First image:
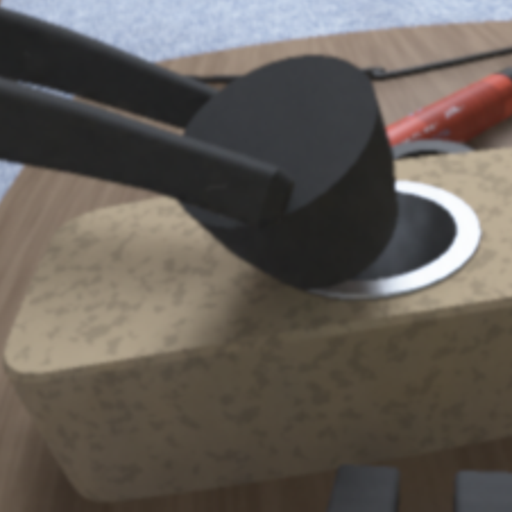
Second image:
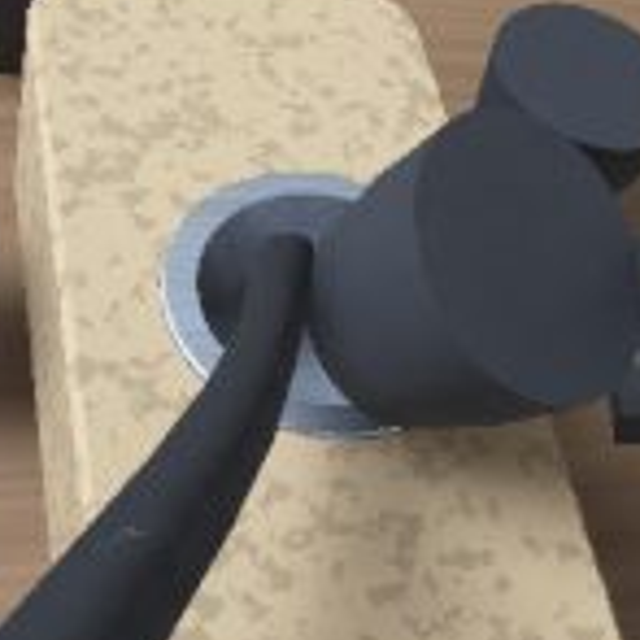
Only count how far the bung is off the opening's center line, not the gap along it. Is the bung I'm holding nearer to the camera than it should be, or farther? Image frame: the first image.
It's nearer than it should be.
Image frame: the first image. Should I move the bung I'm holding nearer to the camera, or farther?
I should move it farther.
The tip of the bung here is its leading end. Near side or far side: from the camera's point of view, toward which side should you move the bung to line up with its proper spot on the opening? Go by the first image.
Far side
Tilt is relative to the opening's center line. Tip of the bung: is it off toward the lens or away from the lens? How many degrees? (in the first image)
Away from the lens, 22°
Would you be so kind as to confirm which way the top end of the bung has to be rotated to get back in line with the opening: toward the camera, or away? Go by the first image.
Away
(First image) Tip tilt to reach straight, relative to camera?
22° toward the camera.
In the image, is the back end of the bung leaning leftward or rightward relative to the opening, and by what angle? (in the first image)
Leftward, 15°
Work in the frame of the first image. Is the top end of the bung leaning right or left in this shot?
Left.
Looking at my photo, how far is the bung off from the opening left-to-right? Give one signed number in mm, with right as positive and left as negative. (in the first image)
-8.1 mm
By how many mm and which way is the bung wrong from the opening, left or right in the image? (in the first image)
8.1 mm left
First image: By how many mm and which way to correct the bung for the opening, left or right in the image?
8.1 mm right
